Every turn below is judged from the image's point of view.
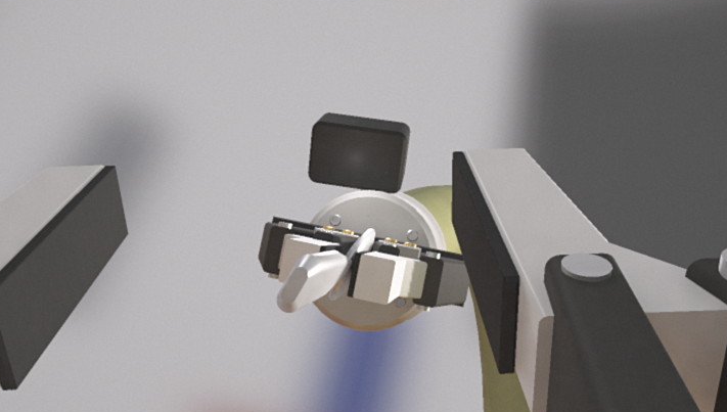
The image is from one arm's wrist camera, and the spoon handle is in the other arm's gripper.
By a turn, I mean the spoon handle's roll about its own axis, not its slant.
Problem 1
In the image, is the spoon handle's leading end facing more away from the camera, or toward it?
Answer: toward
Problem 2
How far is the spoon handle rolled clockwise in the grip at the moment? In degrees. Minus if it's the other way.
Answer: 19
